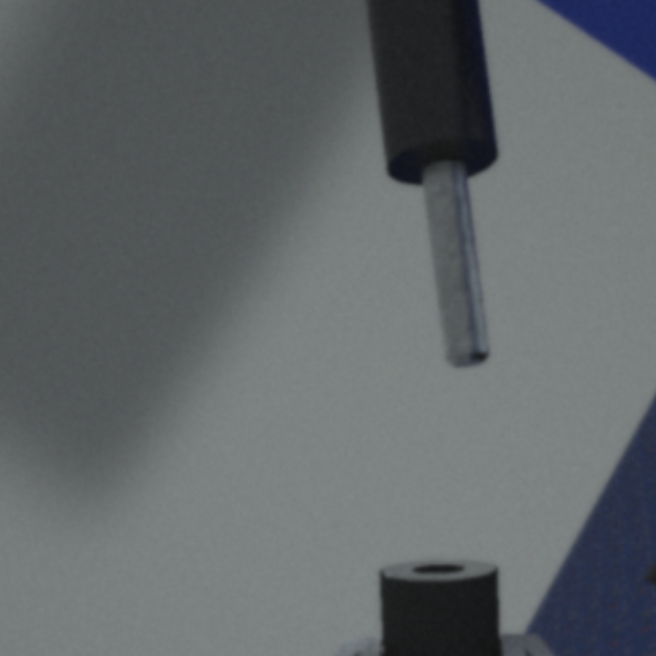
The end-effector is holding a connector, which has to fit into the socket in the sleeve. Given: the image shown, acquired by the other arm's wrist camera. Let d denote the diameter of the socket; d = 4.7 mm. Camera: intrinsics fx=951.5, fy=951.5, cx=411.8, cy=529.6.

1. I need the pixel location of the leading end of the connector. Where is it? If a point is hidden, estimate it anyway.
[468, 364]
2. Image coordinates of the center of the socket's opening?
[438, 569]
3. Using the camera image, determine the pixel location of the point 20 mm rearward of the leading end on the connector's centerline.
[439, 141]
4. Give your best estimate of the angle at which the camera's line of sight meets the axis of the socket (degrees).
80
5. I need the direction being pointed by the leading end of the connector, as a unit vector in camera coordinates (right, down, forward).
[0.13, 0.99, -0.01]
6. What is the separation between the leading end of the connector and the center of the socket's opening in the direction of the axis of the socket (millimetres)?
18.0
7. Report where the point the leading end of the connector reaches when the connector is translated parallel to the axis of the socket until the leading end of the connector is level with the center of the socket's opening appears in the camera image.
[474, 564]
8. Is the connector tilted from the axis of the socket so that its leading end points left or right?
right
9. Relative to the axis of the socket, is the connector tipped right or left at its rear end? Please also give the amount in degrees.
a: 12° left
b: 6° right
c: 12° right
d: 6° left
d
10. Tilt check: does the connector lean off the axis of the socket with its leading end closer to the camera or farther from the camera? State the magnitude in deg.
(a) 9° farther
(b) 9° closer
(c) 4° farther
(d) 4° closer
b
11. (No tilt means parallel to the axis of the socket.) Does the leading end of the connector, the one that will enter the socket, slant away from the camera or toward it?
toward
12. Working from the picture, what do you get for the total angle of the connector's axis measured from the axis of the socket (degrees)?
10
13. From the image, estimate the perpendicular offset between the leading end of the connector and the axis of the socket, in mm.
3.7
